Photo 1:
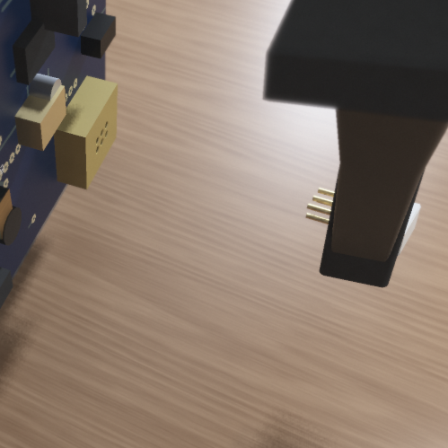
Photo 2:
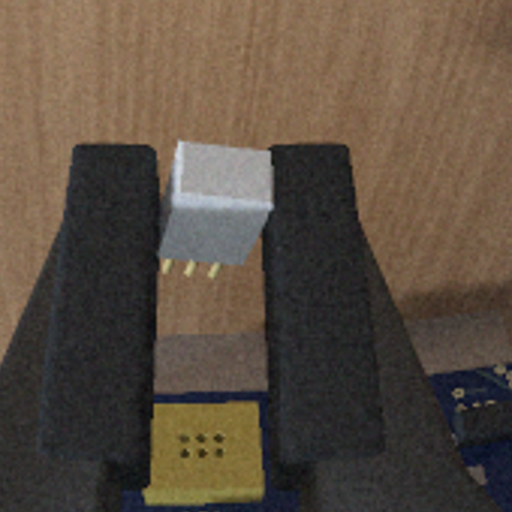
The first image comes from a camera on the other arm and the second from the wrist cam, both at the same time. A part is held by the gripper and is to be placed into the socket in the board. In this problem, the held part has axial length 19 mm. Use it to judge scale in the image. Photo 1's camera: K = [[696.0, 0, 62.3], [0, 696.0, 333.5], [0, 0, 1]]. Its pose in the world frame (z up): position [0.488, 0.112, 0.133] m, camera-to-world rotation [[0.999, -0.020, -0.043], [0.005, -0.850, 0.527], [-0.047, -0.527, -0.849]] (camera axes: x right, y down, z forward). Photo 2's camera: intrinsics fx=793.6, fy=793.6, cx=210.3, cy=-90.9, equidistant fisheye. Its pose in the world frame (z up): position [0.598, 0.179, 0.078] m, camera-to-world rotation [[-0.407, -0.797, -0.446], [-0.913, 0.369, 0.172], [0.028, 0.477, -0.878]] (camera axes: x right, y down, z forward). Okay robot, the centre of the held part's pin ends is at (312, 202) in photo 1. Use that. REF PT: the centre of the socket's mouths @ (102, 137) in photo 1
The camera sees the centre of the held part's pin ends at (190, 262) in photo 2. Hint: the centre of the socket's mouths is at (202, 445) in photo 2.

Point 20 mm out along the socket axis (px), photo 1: (191, 161)
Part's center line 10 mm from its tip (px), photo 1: (362, 217)
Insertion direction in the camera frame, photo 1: [-0.91, -0.32, 0.25]
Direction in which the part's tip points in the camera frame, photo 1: [-0.80, -0.37, 0.48]
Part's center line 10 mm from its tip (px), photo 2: (207, 219)
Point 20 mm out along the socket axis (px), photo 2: (199, 388)
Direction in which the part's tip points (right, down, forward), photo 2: [-0.19, 0.77, 0.61]
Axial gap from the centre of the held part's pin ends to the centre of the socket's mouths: 46 mm
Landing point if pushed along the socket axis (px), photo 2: (198, 429)
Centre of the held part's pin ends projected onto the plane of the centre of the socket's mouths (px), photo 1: (102, 145)
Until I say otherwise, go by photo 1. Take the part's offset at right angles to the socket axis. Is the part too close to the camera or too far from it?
Too far
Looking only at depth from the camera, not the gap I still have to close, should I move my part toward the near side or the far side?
Toward the near side.
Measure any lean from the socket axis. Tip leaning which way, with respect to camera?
Away from the camera.
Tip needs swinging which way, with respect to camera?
Toward the camera.
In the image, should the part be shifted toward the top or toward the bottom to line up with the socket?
Toward the top
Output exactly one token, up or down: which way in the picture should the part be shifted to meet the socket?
up
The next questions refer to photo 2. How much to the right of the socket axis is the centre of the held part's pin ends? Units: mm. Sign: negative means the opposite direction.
0
